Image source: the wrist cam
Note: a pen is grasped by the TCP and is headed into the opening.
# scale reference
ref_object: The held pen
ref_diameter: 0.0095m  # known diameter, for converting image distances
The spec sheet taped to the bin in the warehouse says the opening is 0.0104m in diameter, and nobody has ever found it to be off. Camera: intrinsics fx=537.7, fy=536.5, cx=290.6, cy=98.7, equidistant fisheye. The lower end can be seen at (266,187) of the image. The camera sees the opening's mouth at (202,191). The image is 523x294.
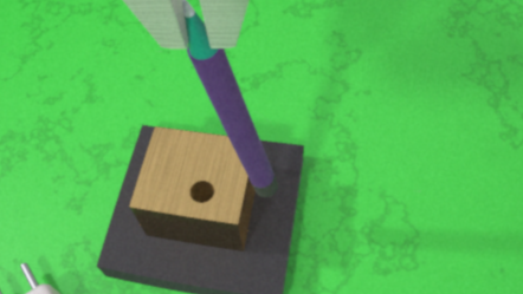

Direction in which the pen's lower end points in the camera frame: [0.15, 0.55, 0.83]
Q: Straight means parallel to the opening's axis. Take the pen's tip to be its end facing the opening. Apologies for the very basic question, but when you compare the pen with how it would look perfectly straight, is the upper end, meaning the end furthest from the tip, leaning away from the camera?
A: No
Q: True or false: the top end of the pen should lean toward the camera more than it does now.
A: False
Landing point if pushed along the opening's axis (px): (267,189)
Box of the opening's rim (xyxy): [189, 180, 214, 202]
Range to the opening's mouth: 22.2 cm
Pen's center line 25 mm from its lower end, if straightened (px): (264,156)
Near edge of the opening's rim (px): (203,202)
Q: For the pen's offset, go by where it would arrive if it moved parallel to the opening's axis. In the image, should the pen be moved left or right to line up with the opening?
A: Left
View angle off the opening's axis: 28 degrees
